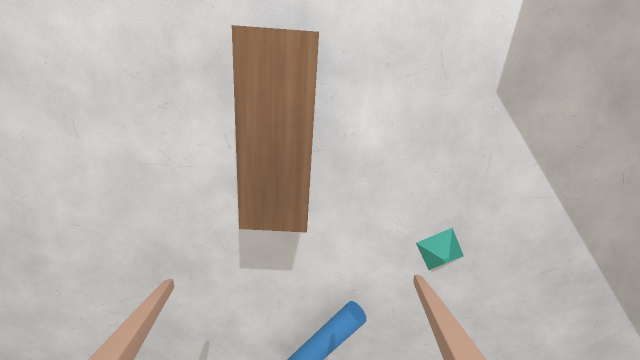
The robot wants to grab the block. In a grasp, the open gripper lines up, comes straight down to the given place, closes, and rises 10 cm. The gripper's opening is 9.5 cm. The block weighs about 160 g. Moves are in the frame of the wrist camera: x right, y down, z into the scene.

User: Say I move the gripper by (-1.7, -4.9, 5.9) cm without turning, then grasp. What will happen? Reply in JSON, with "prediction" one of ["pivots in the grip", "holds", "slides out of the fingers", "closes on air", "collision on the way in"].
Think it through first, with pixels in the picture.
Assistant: Open fingertips: (192, 165) and (355, 163)
Their height above the table: 5.0 cm
Way in: clear.
The fingers overlap it by 0.5 cm from their tips.
Width at the pads: 4.1 cm
Once gripped, the pads press on it about 5° from head-on.
Weight: about 160 g
Center of mass: (279, 130), 1.5 cm horizontally from the middle of where it's gripped
The pads can hold that.
Answer: {"prediction": "holds"}
